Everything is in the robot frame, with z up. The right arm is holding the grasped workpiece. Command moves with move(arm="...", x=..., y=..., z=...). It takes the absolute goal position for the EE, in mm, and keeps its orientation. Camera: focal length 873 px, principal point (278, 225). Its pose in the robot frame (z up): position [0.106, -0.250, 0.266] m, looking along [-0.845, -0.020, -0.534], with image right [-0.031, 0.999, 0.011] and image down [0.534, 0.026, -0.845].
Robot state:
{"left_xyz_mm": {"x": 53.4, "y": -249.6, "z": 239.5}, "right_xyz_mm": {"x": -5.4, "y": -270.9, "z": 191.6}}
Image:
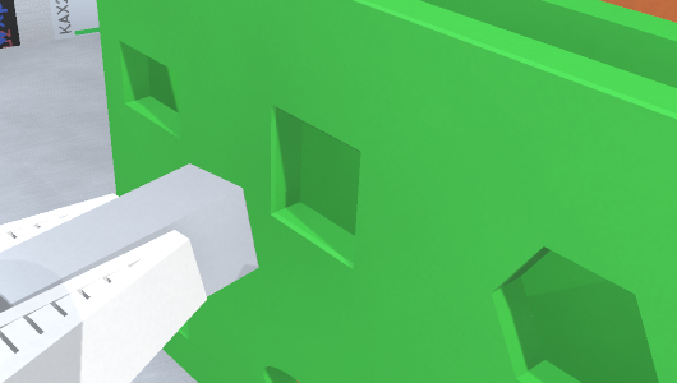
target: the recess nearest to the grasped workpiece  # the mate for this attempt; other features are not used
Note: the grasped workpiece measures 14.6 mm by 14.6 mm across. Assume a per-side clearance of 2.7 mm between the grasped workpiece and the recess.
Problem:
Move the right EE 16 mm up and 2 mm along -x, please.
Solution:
move(arm="right", x=-7.4, y=-270.9, z=207.6)
